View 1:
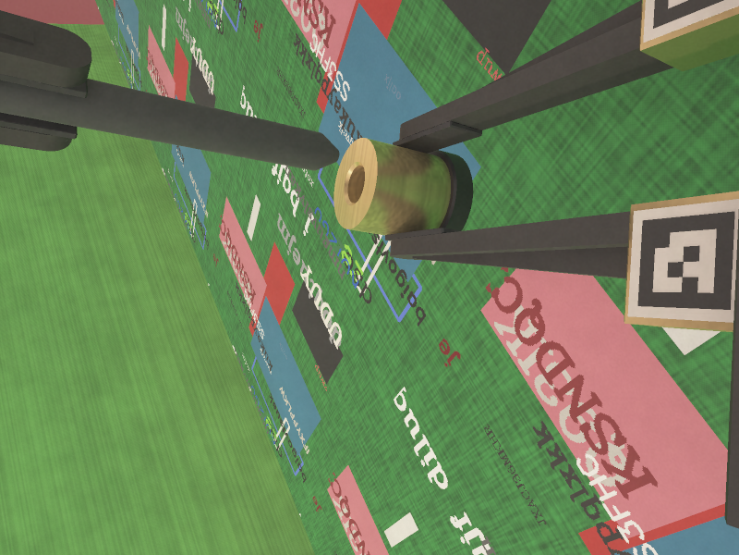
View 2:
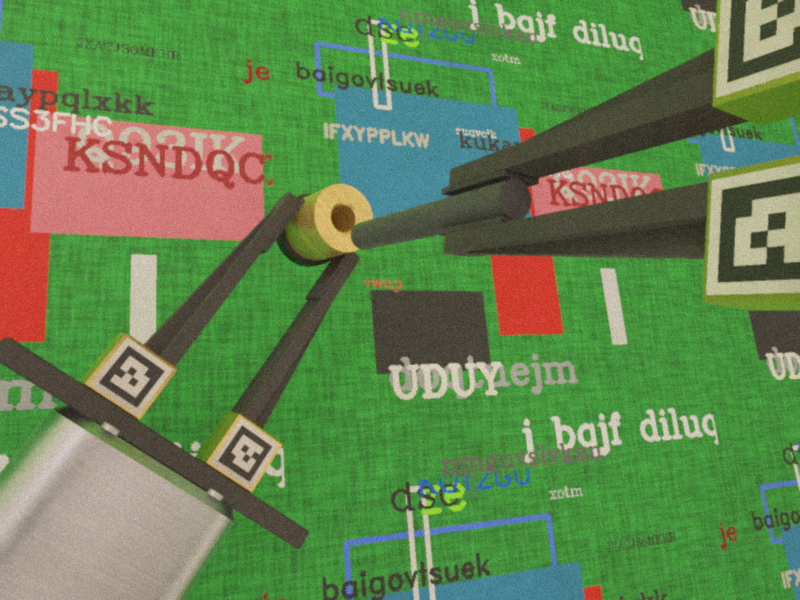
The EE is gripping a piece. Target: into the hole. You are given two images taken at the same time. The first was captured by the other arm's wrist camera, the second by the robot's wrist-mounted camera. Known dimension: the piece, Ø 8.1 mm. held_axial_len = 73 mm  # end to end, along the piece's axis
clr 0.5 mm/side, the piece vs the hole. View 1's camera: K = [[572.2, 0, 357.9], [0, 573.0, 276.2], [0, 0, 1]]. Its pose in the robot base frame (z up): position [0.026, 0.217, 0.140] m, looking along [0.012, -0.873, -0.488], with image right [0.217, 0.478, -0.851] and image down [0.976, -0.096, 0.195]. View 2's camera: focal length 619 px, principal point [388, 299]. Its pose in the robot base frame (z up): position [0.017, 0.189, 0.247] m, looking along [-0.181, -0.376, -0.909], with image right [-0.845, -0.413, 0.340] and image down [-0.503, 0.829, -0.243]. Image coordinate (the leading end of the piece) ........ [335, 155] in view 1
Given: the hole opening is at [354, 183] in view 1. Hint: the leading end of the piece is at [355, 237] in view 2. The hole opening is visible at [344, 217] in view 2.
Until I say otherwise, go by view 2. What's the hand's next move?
Swing the piece's rear end 8° to the far side, pivoting on its tip. Shift the piece 6.8 mm toward the top of the picture and 4.3 mm to the far side. Then guide it straight in.
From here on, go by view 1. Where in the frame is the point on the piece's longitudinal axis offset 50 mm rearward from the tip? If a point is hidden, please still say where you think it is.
[86, 103]
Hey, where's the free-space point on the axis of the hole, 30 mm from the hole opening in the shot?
[229, 158]
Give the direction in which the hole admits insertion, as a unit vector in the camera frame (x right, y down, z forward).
[0.88, 0.11, 0.47]
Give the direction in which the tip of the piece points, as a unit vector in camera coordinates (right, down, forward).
[0.81, 0.05, 0.58]
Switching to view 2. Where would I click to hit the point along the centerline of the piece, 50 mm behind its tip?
[449, 215]
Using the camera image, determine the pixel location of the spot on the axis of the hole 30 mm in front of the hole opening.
[401, 197]
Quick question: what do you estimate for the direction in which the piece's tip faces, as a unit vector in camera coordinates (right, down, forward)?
[-0.48, 0.02, 0.88]
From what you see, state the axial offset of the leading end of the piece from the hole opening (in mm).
8.8 mm
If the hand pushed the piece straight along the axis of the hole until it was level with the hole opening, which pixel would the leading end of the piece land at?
[340, 242]
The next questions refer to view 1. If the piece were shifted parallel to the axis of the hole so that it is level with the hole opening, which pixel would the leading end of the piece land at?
[370, 163]
